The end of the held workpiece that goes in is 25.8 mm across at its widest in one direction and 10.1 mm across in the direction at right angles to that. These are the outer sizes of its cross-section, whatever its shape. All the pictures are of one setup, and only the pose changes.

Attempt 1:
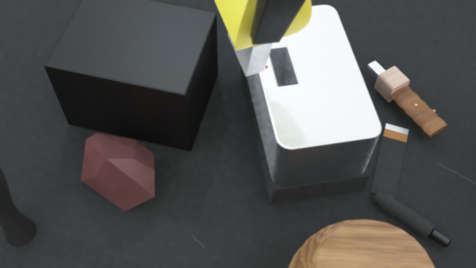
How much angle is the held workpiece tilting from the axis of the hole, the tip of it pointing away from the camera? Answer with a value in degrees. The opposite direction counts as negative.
+10
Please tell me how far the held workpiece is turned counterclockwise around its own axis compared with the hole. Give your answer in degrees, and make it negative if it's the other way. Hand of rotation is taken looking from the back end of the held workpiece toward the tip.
+12
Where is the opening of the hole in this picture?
[283, 64]

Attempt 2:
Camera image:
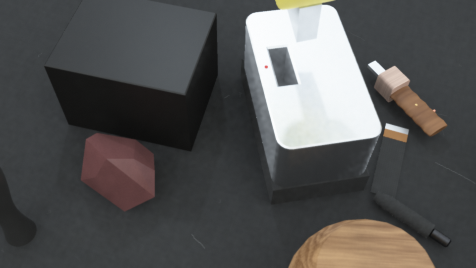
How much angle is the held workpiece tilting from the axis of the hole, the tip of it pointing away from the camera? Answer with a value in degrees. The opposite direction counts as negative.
+11
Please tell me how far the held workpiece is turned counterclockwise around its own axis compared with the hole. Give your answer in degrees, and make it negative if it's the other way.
+1
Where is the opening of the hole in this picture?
[283, 64]

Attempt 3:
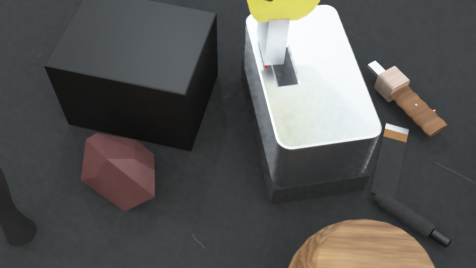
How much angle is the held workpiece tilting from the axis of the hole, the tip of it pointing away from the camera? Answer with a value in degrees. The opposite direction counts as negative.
-8
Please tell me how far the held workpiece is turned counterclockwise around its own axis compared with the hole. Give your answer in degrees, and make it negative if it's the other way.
-2
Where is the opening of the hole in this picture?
[283, 64]

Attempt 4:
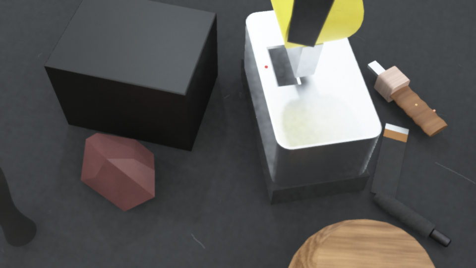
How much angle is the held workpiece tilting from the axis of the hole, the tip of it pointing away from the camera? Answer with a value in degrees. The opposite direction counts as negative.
+9
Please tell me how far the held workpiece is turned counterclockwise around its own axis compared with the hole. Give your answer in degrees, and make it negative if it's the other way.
+3
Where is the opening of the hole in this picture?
[283, 64]

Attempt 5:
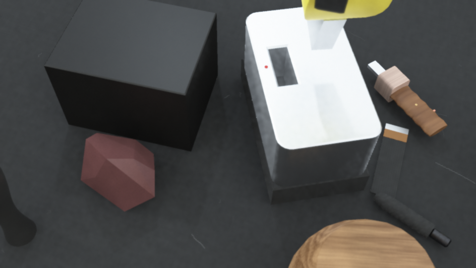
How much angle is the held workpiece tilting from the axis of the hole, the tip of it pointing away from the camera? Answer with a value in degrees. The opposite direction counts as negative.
+14
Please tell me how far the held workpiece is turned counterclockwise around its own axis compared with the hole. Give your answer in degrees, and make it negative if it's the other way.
-4
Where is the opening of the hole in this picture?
[283, 64]

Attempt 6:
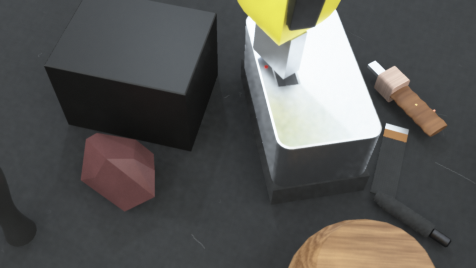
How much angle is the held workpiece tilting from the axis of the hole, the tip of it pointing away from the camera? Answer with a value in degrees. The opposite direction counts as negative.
-1
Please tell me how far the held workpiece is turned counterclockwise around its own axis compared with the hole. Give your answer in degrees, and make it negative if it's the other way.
+27
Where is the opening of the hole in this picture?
[283, 64]
